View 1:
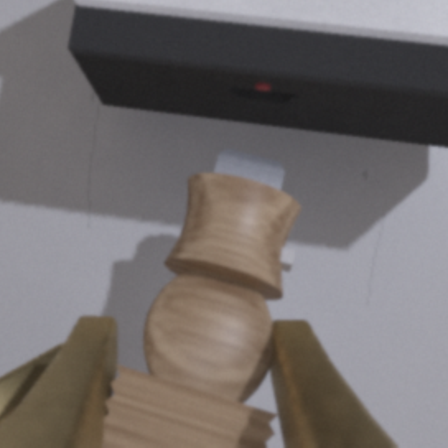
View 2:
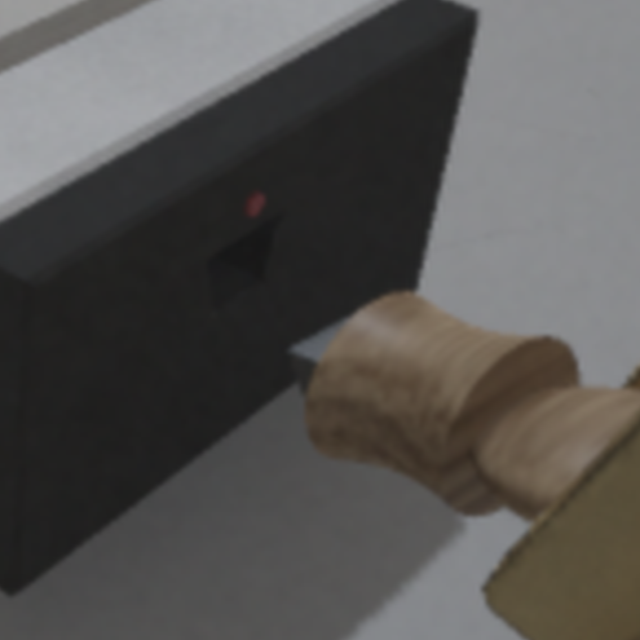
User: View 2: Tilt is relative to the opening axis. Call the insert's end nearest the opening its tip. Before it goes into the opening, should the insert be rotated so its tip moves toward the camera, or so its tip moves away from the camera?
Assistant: It should be rotated so its tip moves toward the camera.
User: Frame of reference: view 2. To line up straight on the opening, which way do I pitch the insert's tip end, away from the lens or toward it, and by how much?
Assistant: Toward the lens, 14°
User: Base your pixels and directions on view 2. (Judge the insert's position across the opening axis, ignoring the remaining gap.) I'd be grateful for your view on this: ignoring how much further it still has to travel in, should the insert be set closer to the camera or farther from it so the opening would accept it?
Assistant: closer
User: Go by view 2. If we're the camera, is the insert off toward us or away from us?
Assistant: away from us
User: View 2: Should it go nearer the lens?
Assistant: Yes
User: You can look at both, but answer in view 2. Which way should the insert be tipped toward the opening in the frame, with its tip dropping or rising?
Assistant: rising
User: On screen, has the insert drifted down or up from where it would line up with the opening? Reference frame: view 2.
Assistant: Down
